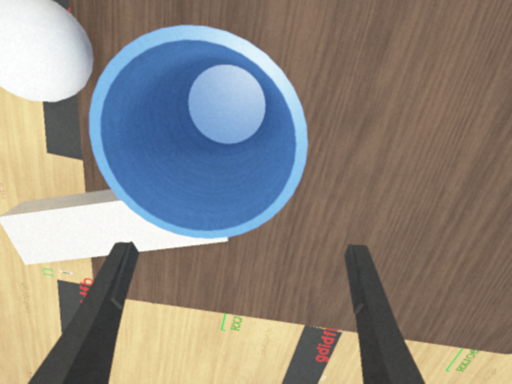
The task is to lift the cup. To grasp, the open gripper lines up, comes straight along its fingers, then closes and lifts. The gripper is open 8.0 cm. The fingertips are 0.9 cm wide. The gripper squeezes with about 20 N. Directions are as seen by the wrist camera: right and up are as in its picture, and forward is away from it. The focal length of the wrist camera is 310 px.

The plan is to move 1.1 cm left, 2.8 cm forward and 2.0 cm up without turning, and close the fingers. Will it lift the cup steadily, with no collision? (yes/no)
no

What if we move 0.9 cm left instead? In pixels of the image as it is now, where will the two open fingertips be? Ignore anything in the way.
(113, 246) and (321, 249)

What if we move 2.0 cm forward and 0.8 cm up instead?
(153, 221) and (333, 223)

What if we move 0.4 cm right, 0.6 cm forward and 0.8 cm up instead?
(150, 223) and (350, 225)
